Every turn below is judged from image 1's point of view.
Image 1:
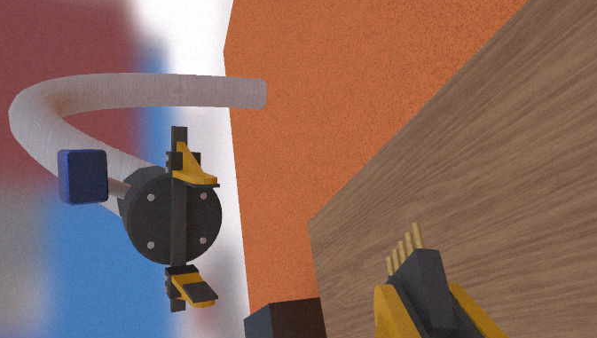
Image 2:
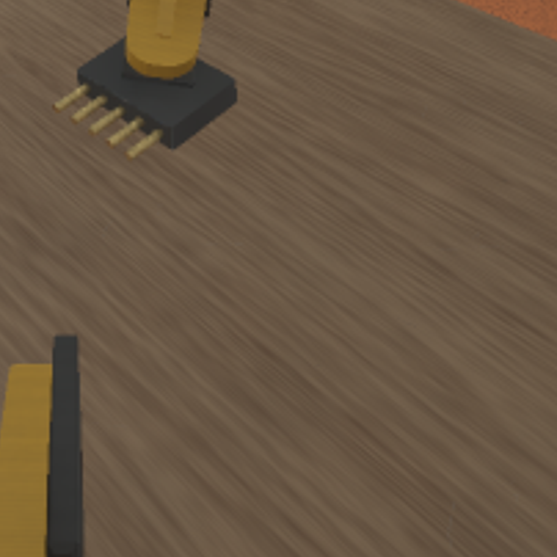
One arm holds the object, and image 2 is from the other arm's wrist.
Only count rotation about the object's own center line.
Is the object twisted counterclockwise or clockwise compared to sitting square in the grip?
Clockwise
